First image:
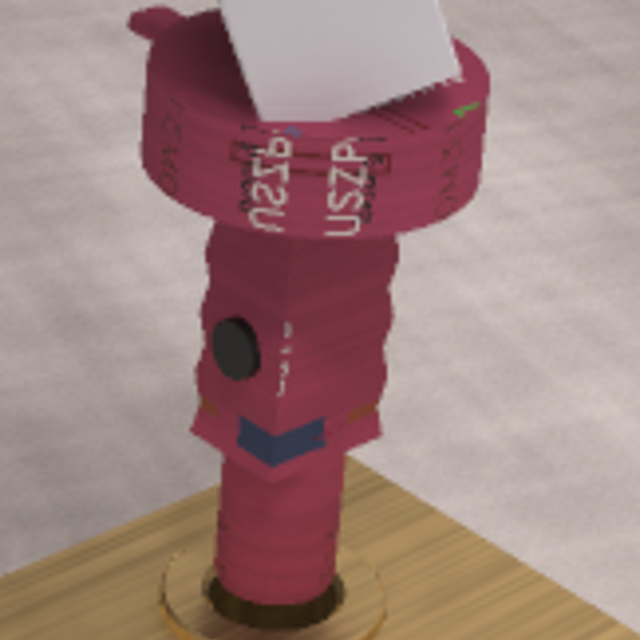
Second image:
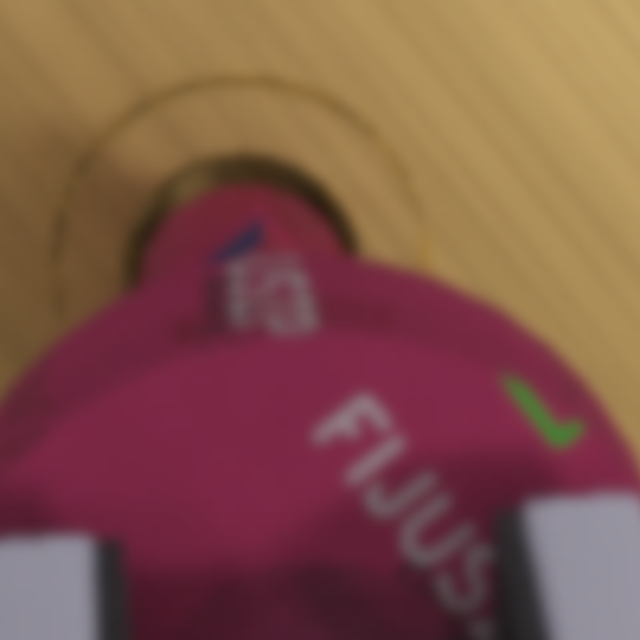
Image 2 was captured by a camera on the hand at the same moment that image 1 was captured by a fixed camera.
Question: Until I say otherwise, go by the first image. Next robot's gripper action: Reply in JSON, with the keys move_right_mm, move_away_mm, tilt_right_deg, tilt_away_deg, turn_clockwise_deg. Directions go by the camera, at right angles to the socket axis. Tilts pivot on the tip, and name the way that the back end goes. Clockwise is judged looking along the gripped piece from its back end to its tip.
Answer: {"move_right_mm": 0.1, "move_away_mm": 0.0, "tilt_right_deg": 0, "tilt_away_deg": 0, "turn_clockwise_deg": 0}
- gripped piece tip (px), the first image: (274, 572)
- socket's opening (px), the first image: (273, 588)
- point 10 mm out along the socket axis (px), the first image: (280, 507)
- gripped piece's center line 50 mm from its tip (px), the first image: (311, 153)
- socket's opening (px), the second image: (241, 269)
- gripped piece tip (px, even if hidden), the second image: (243, 282)
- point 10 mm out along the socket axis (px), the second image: (250, 323)
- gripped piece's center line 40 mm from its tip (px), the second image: (285, 541)
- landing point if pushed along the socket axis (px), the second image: (242, 271)
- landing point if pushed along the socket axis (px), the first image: (272, 588)
